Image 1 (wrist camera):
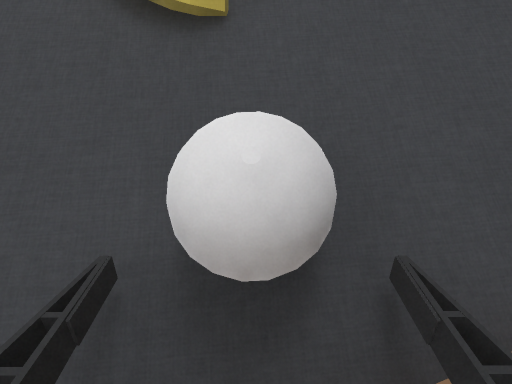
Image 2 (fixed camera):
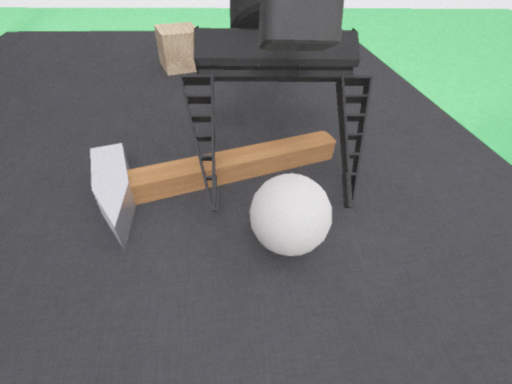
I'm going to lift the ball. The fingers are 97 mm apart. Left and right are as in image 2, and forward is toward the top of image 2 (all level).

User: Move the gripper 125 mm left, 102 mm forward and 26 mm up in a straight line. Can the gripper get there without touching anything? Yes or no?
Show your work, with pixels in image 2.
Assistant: Path of the gripper's tip: [282, 209] to [143, 107]
Height above the table: 11 mm to 37 mm
After 31 mm, a finger hits the hammer at [180, 176].
Answer: No
